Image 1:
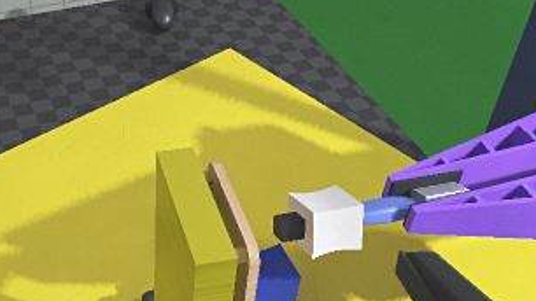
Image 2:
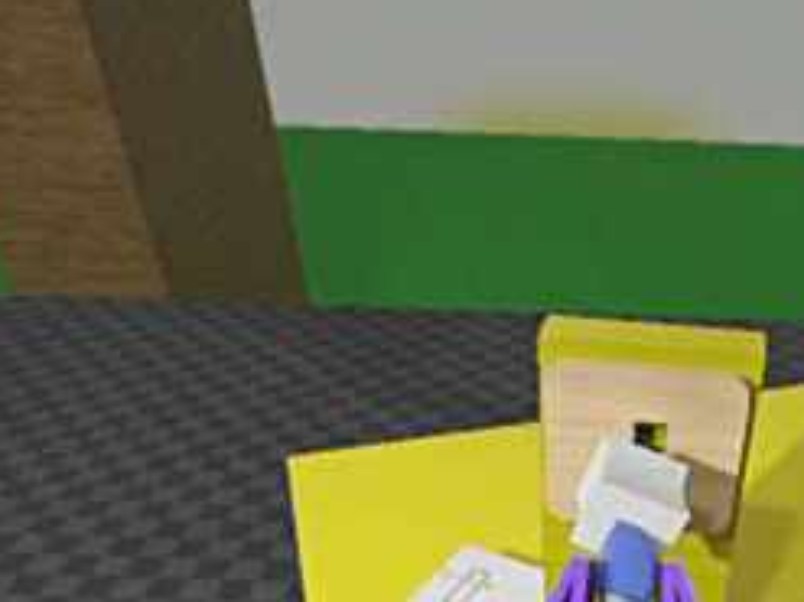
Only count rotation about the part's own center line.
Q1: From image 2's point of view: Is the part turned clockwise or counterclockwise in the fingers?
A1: Clockwise
